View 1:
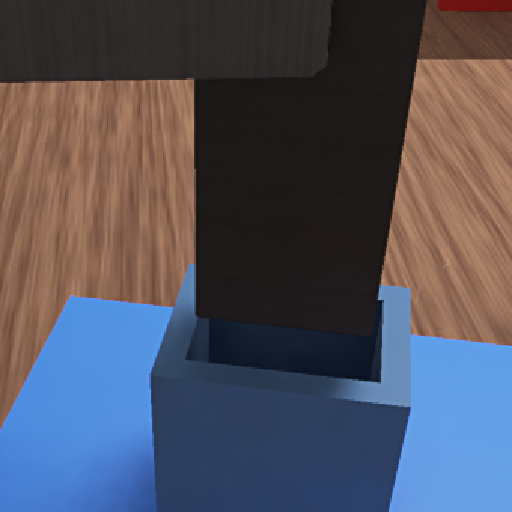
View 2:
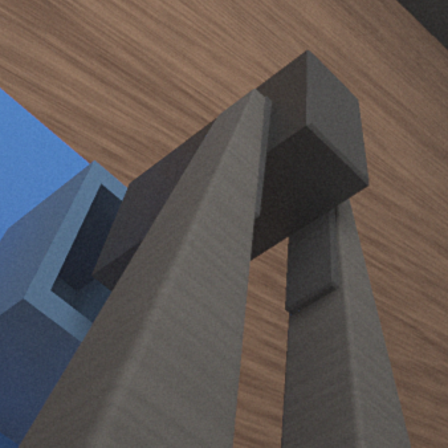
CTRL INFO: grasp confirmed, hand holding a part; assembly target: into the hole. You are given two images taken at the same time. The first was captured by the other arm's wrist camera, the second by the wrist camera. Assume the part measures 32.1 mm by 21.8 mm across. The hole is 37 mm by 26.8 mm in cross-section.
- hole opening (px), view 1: [289, 328]
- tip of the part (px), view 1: [288, 295]
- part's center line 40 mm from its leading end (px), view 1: [305, 92]
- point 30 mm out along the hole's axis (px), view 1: [300, 194]
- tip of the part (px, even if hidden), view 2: [138, 249]
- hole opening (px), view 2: [112, 258]
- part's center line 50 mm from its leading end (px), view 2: [264, 160]
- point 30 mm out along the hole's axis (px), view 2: [182, 208]
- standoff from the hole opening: 9.4 mm
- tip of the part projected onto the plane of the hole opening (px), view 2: [116, 263]
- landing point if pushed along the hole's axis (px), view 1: [285, 334]
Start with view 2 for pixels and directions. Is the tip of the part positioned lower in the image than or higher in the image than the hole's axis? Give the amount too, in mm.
lower, 2.0 mm
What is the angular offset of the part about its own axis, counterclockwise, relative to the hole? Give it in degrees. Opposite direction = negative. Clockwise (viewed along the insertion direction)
0
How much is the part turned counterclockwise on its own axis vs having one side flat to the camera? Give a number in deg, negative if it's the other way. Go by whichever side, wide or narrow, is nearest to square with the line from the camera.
31
